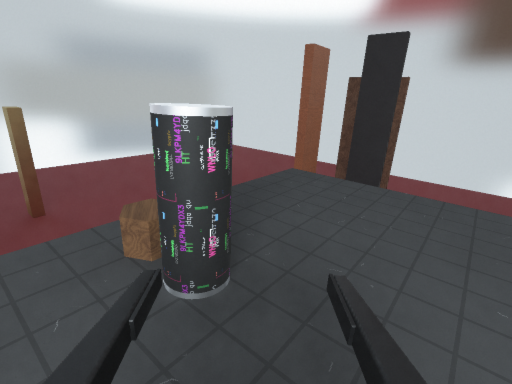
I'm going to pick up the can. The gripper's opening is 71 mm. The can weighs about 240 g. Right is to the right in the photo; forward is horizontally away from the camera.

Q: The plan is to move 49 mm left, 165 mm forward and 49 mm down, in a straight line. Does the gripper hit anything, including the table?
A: Yes

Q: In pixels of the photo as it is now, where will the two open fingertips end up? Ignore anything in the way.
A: (168, 216) and (236, 219)

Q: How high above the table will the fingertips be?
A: 18 mm
